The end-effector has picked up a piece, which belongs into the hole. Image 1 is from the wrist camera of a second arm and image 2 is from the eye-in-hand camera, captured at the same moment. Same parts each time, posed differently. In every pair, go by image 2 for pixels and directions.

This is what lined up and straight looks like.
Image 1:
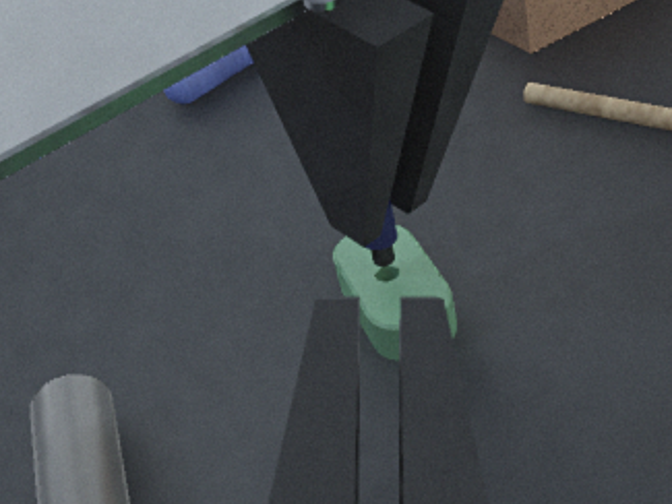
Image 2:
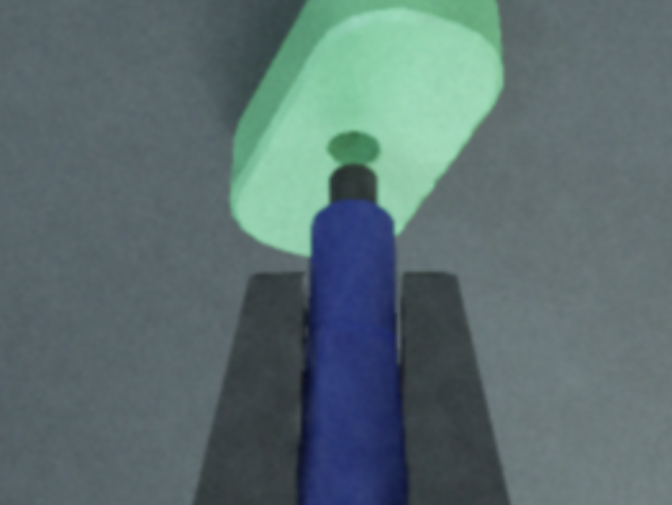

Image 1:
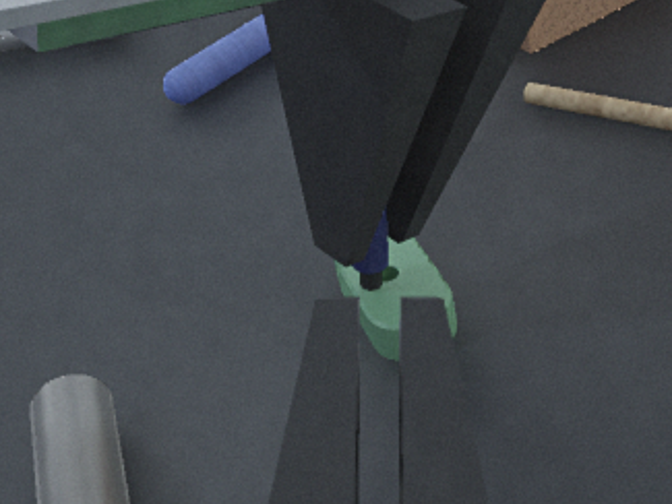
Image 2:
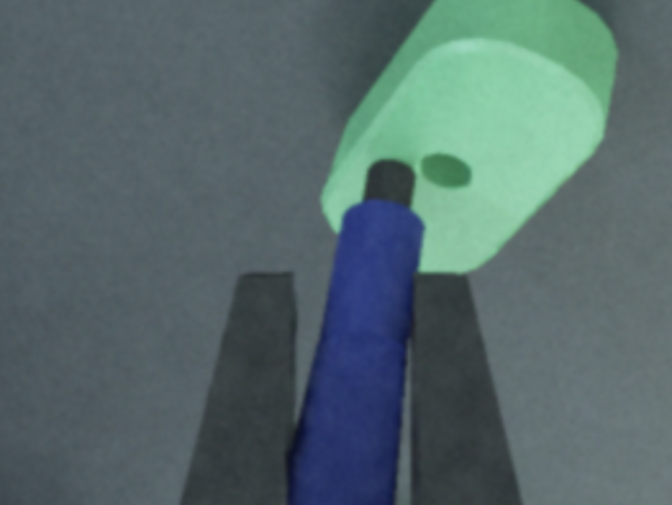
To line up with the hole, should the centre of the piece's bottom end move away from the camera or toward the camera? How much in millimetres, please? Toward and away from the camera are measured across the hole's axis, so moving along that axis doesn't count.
Toward, 1 mm

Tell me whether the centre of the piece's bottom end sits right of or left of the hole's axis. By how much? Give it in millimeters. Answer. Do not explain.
Left, 4 mm

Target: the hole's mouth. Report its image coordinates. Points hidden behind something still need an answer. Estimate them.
(445, 172)

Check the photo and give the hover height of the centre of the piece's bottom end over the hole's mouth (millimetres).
1 mm
